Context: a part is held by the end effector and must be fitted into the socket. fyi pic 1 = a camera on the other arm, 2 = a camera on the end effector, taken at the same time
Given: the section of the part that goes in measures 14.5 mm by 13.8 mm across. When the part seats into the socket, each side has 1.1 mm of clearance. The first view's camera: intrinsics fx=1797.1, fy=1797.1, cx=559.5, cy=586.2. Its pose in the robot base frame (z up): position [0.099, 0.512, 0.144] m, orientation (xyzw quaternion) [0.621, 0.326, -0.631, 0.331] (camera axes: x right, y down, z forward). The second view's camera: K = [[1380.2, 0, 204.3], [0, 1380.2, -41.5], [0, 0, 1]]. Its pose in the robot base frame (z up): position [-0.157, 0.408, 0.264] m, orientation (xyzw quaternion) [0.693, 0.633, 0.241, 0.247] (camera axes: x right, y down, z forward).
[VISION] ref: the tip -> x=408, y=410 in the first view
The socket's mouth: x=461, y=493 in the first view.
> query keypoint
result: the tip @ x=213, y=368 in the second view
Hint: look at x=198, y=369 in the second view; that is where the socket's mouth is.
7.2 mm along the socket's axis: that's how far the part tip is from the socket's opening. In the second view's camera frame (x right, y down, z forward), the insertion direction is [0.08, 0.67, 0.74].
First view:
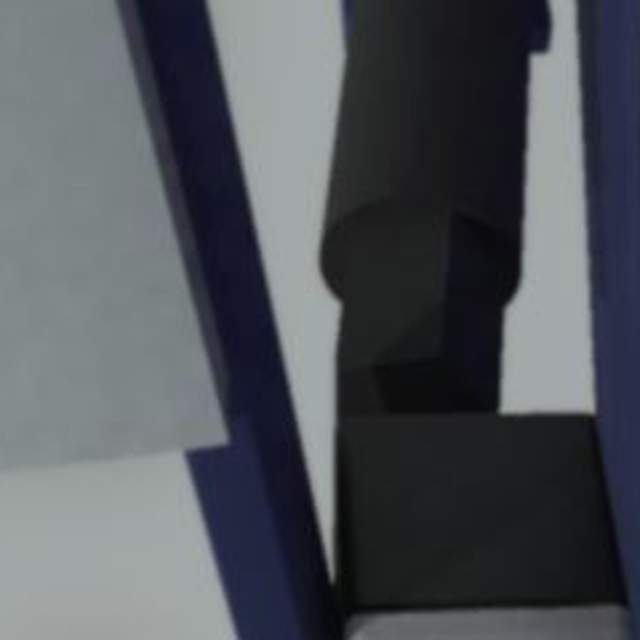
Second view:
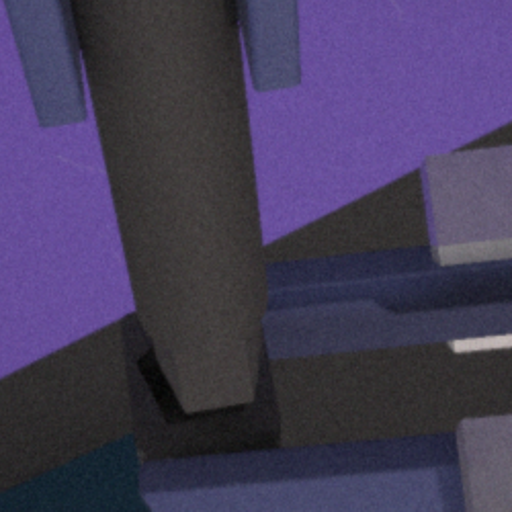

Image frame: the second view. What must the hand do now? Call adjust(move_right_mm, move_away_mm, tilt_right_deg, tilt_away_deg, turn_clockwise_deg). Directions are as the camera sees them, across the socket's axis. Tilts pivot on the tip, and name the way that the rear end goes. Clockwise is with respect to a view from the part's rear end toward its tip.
adjust(-2.1, 3.9, 0, -8, 0)
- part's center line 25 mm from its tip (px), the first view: x=426, y=201
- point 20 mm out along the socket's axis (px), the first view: x=441, y=314
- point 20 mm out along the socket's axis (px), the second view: x=185, y=298
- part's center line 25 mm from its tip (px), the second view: x=194, y=251
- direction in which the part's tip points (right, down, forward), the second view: [0.10, 0.76, 0.64]
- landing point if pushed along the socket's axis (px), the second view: x=217, y=392
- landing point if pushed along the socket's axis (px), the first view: x=414, y=478
